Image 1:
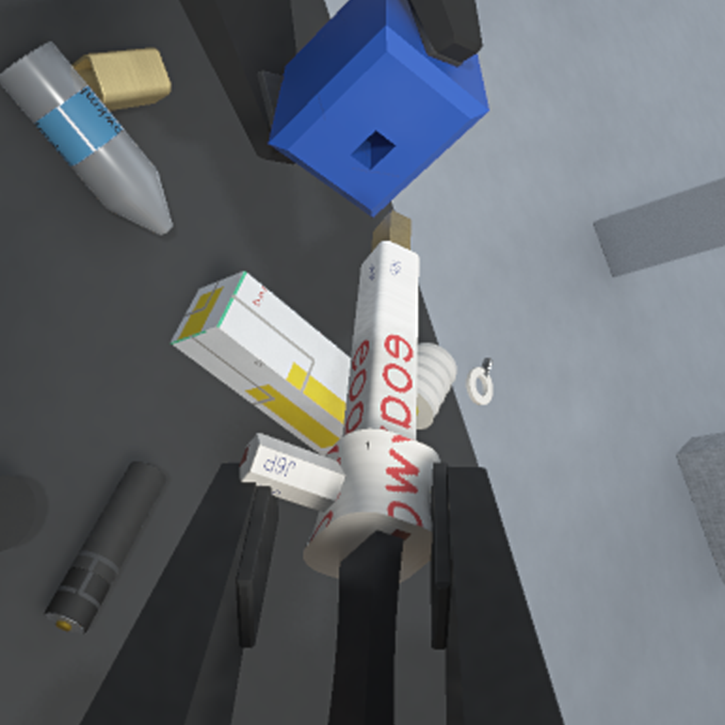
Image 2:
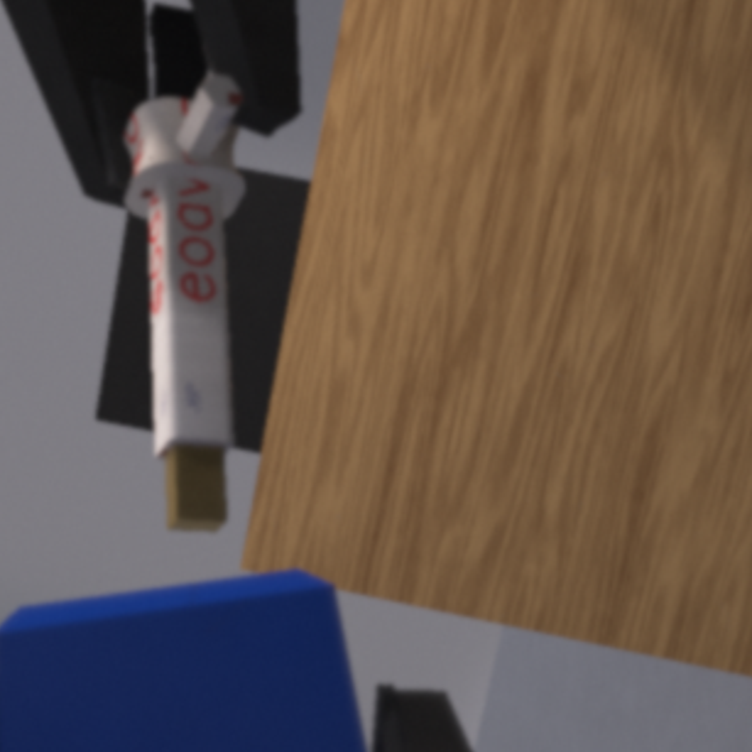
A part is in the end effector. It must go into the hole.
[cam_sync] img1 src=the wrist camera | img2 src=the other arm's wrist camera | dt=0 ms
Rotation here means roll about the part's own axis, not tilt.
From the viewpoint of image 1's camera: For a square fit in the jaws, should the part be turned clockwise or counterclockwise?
Counterclockwise
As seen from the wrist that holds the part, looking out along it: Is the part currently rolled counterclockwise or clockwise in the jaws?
Clockwise
